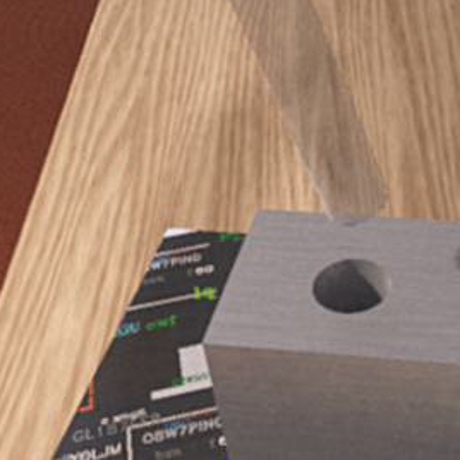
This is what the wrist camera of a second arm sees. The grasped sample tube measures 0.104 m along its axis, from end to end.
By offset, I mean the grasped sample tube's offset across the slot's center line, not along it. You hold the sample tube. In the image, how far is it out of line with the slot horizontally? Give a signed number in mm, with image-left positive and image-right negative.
-2.9 mm
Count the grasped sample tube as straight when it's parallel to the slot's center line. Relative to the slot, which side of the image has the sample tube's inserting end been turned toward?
Right
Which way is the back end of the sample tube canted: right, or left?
It's canted left.
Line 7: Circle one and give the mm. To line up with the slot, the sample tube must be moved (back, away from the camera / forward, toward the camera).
Forward, toward the camera, 2.0 mm
